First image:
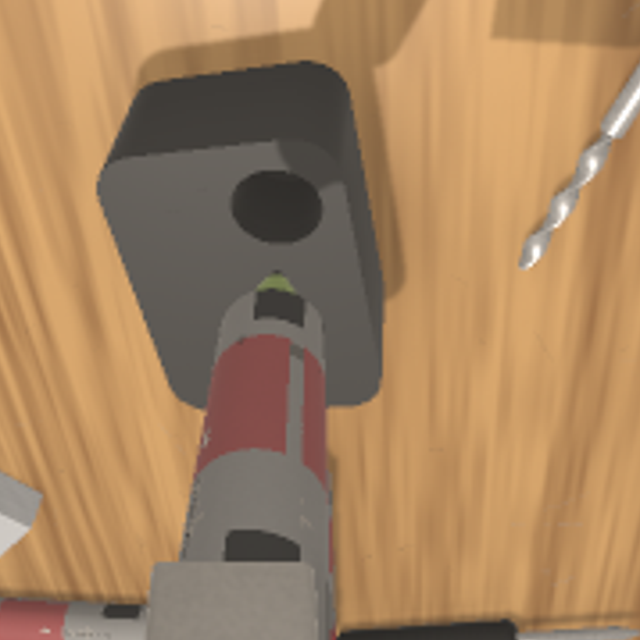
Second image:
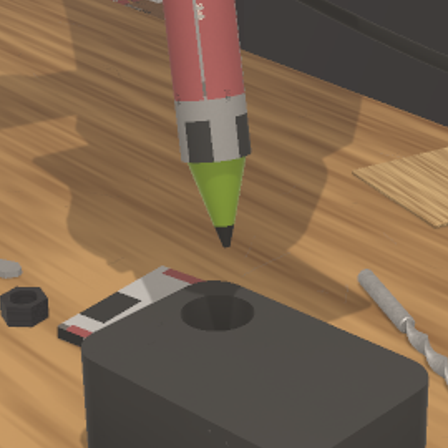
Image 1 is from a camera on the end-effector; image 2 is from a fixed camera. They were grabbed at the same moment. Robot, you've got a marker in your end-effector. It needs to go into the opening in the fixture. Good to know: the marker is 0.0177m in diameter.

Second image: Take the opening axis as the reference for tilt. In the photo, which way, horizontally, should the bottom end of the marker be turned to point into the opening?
Left

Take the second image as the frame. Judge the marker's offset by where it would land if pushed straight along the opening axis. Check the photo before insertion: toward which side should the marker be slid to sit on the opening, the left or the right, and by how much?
The left, 2.8 mm

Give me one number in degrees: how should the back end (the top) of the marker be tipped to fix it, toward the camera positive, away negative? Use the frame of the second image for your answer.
+15°

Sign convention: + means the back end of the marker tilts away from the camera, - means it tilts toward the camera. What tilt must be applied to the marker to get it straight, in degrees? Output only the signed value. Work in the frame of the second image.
-15
